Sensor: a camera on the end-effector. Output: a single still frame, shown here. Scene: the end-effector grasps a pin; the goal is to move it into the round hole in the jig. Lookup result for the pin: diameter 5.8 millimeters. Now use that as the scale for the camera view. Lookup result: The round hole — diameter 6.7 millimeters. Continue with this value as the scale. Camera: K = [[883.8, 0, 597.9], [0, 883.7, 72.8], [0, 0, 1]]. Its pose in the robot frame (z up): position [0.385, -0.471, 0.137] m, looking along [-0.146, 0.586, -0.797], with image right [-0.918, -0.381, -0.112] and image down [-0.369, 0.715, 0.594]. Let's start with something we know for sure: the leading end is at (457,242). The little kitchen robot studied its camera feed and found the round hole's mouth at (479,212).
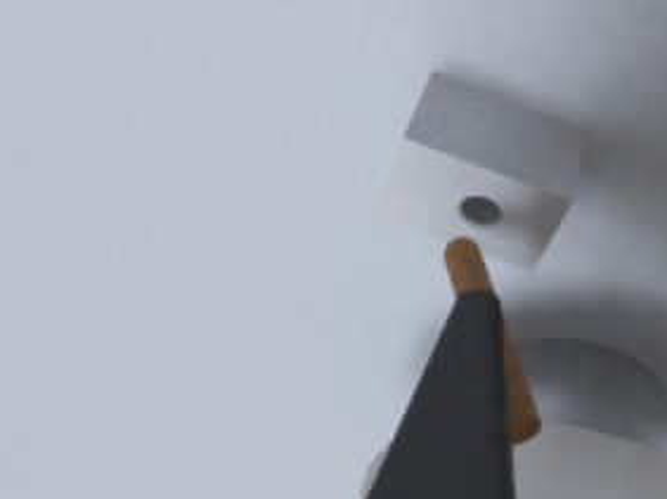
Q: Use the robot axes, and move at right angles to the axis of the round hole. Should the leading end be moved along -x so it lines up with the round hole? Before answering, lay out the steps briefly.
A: Move right ≈ 1.9 mm, along [-1.00, -0.10, 0.00]
Move to the far side ≈ -1.5 mm, along [-0.10, 1.00, 0.00]
x: 1.9 × -1.0 + -1.5 × -0.1 = -1.8 mm
Final answer: Yes
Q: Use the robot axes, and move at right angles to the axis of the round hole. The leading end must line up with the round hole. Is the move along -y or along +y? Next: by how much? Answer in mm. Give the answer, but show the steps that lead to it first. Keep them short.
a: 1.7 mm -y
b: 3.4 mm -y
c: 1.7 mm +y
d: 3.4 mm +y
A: Move right ≈ 1.9 mm, along [-1.00, -0.10, 0.00]
Move to the far side ≈ -1.5 mm, along [-0.10, 1.00, 0.00]
y: 1.9 × -0.1 + -1.5 × 1.0 = -1.7 mm
Final answer: a
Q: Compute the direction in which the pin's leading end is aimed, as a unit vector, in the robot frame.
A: [0.44, 0.14, -0.89]
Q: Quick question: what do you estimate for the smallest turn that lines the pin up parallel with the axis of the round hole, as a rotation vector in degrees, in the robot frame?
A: [-9, 26, 0]
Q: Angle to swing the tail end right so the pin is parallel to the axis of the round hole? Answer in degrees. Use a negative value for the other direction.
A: -27
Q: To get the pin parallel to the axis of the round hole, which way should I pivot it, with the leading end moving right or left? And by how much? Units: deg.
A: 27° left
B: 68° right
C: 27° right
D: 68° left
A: C
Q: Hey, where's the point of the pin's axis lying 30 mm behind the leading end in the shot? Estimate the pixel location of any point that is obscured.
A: (511,404)
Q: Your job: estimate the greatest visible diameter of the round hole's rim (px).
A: 41 px
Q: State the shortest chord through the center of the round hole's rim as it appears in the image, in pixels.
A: 28 px
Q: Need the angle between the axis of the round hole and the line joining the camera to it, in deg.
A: 48°
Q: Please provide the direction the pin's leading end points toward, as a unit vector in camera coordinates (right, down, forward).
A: [-0.36, -0.59, 0.73]
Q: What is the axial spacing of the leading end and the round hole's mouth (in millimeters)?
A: 5.9 mm
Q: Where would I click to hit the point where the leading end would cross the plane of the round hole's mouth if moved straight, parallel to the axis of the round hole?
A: (466,215)
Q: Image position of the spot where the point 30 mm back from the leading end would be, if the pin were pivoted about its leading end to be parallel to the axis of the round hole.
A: (403,411)
